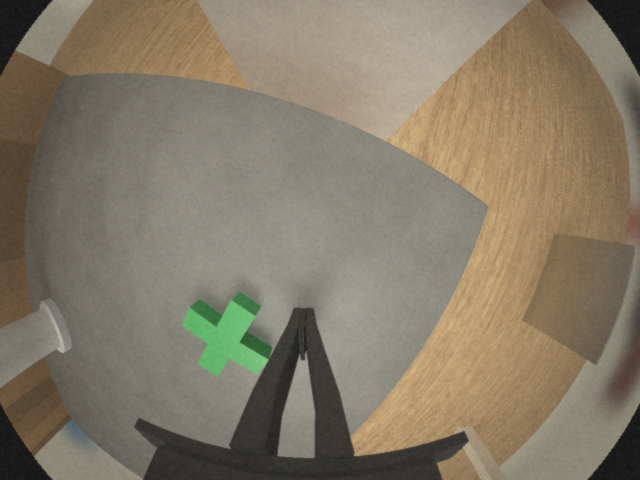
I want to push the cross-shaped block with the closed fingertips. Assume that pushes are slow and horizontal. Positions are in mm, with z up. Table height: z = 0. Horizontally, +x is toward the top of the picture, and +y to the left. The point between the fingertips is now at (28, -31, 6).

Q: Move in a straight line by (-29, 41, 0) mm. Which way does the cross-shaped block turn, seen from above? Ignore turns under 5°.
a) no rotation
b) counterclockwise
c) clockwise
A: c

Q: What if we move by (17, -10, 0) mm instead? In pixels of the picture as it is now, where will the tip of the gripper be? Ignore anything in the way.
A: (318, 299)
